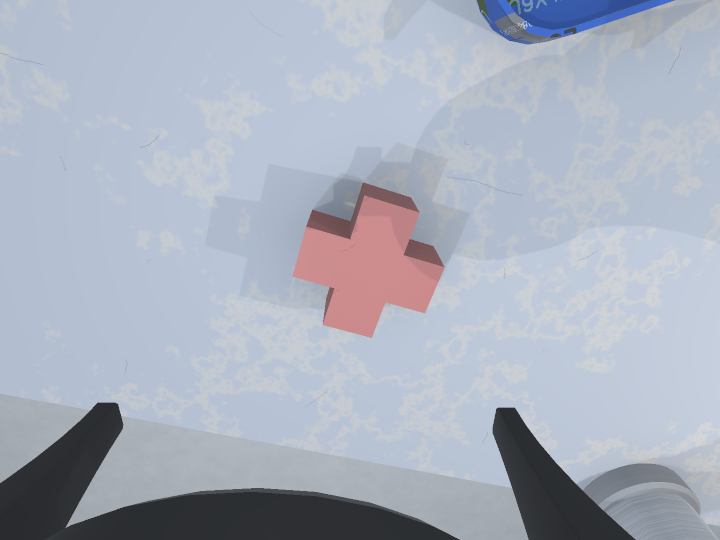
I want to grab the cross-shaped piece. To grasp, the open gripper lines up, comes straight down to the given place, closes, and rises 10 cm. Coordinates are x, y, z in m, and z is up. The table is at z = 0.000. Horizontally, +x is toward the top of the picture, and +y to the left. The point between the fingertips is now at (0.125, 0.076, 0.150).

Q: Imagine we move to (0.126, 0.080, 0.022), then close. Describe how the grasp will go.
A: A finger hits the cross-shaped piece on the way in.
